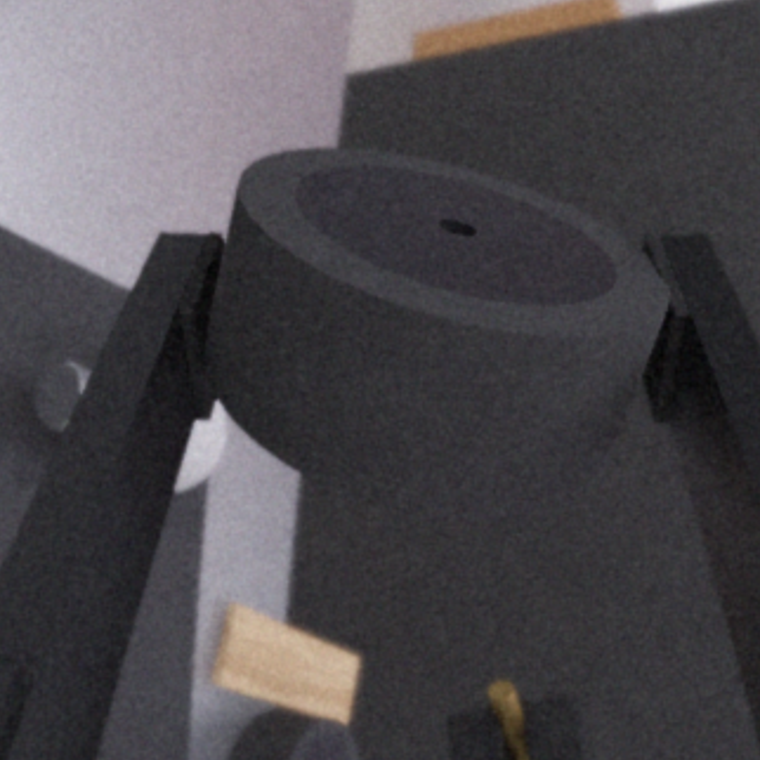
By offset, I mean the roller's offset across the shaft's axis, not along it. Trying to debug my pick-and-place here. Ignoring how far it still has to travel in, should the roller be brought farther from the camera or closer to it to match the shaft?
Closer

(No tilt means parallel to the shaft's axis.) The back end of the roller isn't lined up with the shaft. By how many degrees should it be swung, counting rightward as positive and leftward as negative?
-29°

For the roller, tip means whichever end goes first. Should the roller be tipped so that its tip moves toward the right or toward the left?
Its tip should move toward the right.

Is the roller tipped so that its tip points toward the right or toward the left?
Its tip points toward the left.
